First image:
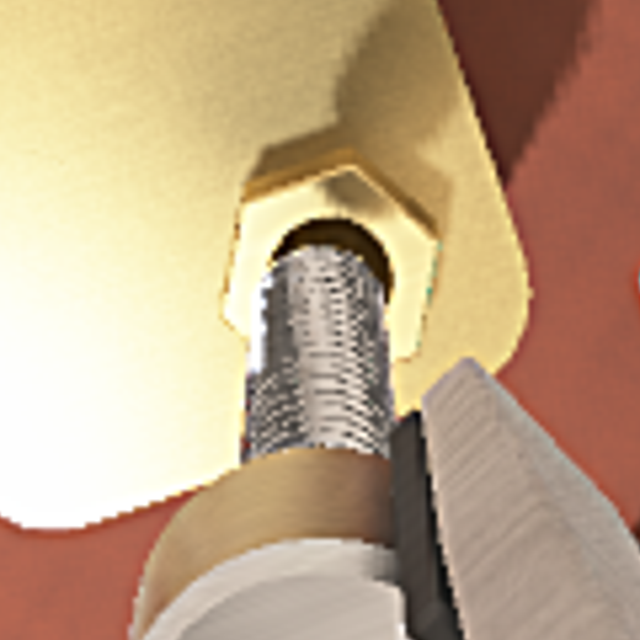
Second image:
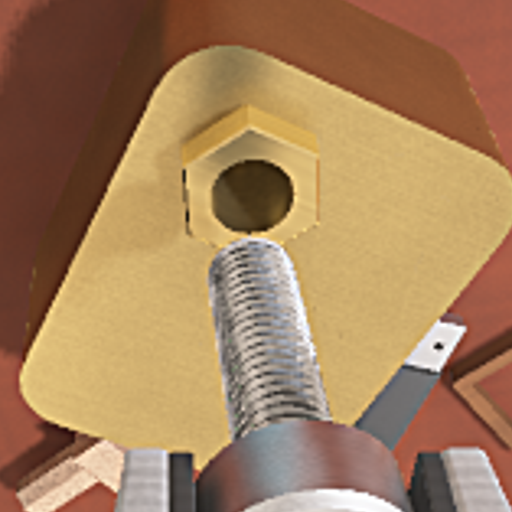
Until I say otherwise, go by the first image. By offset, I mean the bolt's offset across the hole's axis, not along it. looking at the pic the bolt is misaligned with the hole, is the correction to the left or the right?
to the right
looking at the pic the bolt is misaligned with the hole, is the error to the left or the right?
to the left
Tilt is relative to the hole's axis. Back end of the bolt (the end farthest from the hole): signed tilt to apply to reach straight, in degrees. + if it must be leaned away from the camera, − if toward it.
-4°
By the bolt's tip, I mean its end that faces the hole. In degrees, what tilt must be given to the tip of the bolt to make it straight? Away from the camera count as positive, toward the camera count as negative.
+4°
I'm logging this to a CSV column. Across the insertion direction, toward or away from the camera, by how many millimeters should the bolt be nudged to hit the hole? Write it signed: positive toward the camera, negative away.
-2.7
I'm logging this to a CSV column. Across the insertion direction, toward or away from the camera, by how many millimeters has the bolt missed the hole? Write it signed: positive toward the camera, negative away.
2.7
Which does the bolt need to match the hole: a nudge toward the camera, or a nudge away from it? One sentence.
It needs a nudge away from the camera.
